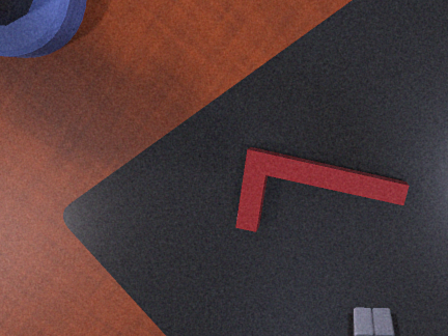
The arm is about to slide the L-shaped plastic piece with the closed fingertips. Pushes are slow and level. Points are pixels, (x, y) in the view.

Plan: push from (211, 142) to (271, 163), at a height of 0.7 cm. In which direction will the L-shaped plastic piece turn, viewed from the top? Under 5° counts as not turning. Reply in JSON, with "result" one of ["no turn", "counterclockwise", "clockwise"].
{"result": "no turn"}
